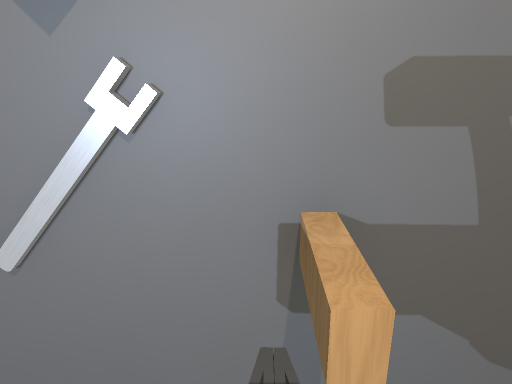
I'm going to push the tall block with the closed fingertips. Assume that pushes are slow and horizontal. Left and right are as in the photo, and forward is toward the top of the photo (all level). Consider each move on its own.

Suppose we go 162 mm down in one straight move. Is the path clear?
No

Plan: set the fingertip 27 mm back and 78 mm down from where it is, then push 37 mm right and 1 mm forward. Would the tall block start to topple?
Yes

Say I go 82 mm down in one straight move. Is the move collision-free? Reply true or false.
true
